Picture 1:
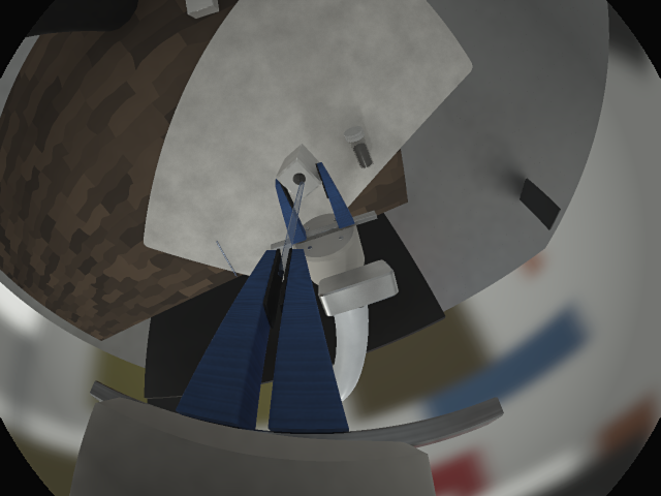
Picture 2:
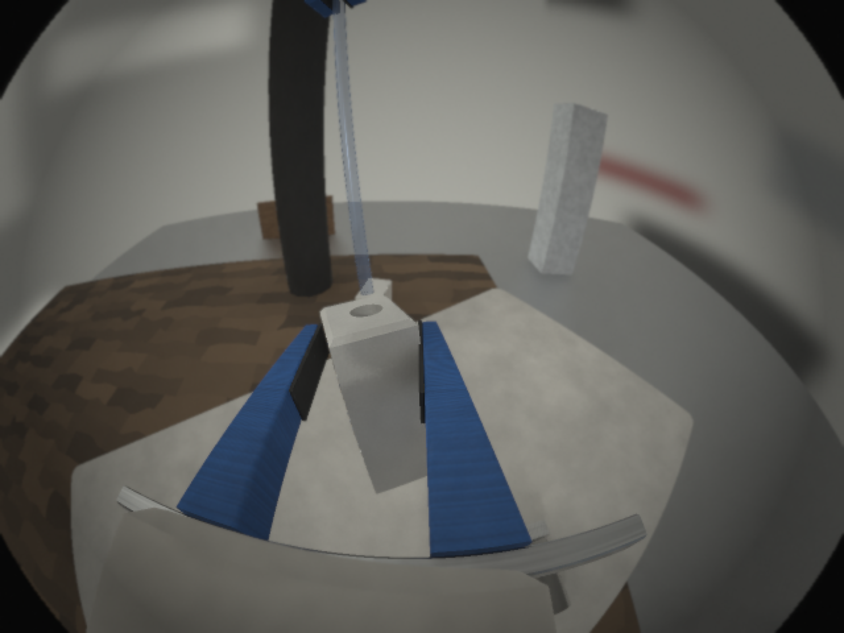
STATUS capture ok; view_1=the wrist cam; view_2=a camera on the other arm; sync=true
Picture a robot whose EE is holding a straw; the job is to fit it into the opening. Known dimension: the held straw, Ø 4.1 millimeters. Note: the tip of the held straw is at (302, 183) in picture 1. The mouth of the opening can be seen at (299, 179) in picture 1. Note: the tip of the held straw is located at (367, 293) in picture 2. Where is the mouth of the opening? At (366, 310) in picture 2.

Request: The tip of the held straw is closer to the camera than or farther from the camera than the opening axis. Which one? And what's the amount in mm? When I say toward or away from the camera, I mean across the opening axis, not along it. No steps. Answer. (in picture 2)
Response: 3 mm closer
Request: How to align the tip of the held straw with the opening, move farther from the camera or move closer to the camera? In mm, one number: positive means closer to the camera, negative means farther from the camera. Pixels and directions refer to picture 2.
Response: -3
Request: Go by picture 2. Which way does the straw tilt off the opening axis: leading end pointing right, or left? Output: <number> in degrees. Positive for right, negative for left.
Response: 0
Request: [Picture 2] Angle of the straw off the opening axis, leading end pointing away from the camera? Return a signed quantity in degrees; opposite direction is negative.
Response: -2
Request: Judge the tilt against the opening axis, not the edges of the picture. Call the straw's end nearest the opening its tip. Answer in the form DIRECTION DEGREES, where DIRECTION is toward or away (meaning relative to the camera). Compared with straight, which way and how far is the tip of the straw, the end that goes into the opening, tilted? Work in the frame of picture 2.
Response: toward 2
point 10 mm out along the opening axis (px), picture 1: (298, 183)
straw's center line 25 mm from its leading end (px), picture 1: (299, 194)
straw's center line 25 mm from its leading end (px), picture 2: (355, 211)
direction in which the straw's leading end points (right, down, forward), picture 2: [0.10, 0.93, 0.34]
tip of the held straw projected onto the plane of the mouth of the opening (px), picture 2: (370, 313)
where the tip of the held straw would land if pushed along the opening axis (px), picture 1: (302, 181)
